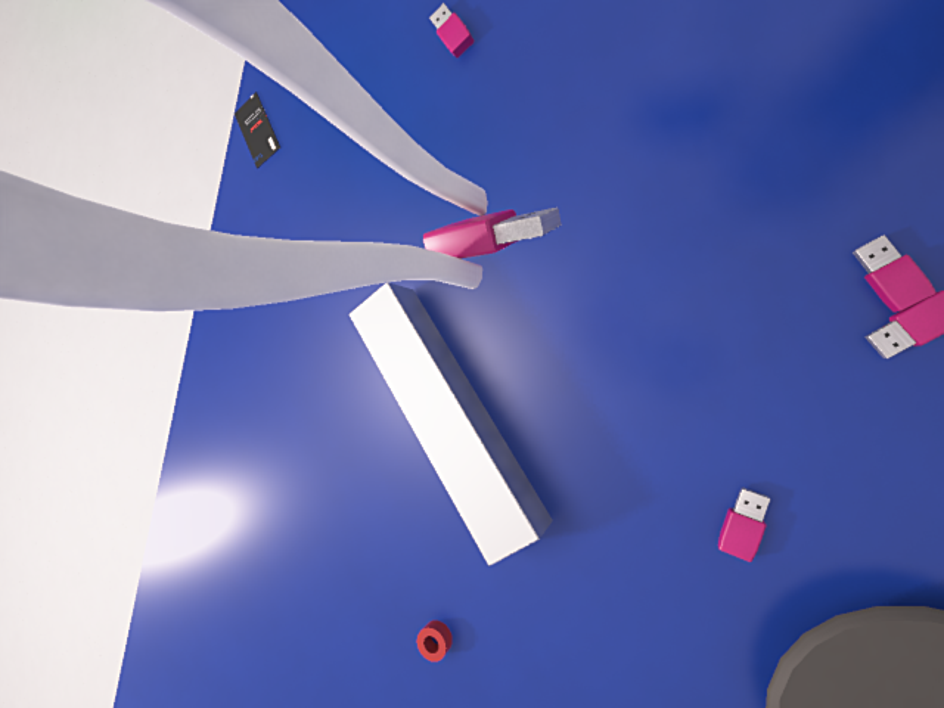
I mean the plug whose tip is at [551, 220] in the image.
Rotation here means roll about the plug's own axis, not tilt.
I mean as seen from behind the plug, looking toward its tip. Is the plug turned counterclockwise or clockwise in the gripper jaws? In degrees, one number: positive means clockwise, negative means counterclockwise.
+24.8
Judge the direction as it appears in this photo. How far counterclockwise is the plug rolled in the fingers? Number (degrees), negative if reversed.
+24.8
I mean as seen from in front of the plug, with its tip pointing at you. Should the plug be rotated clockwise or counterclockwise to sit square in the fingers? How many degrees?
clockwise, 24.8°
